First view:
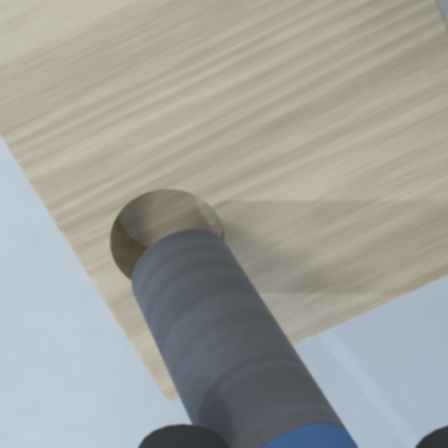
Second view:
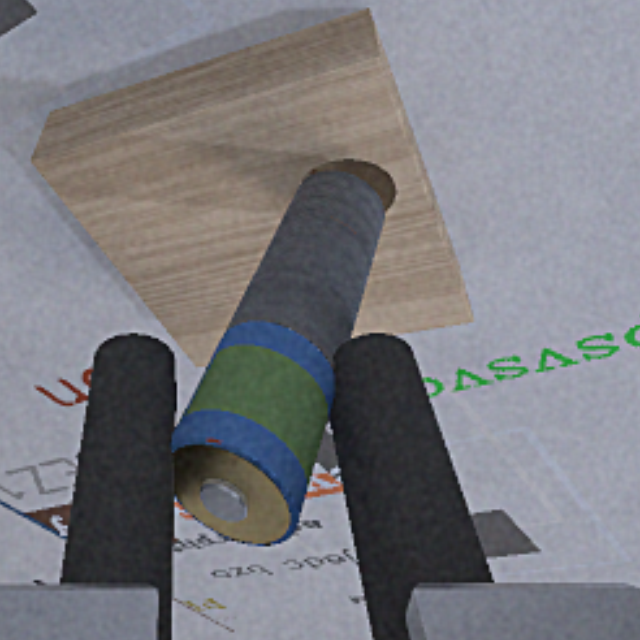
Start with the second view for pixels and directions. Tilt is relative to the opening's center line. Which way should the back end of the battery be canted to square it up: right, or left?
It should be canted right.
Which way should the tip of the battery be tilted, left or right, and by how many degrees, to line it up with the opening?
Left, 15 degrees
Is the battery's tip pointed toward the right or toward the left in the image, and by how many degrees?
Toward the right, 15°
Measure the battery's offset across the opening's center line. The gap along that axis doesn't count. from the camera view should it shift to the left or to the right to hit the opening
to the right
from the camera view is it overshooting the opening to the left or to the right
to the left
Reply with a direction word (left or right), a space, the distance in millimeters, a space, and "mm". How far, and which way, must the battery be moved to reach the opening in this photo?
right 2 mm
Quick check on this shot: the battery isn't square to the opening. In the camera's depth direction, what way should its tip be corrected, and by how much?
Toward the camera, 15°
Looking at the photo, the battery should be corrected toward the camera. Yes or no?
No
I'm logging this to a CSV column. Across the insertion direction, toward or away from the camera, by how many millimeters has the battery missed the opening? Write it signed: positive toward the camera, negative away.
3
